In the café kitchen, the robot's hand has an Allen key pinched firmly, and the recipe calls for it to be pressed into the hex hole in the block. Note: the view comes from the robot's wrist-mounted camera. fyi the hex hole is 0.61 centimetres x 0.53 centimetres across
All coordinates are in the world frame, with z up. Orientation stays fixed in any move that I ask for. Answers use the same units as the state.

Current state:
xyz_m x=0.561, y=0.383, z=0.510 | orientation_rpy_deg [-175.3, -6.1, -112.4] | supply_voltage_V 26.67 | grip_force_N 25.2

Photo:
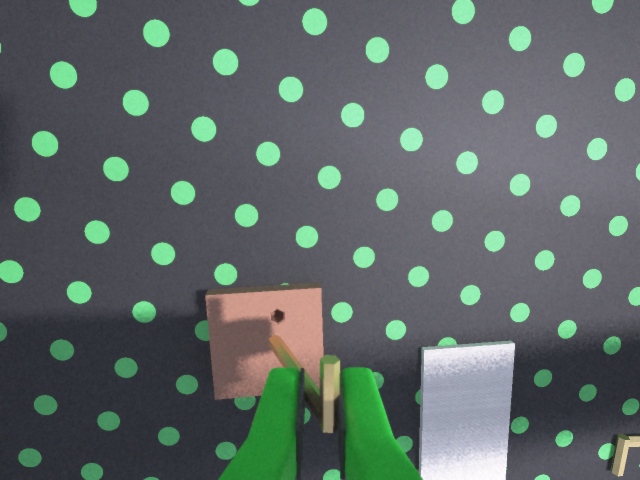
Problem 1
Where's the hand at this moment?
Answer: x=0.561, y=0.383, z=0.510
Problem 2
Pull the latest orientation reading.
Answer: [-175.3, -6.1, -112.4]
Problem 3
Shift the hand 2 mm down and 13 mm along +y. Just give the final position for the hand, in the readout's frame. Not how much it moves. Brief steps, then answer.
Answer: Now at x=0.561, y=0.383, z=0.510
Move by x=0.000, y=0.013, z=-0.002
x: 0.561 + 0.000 = 0.561
y: 0.383 + 0.013 = 0.396
z: 0.510 - 0.002 = 0.508
So: x=0.561, y=0.396, z=0.508
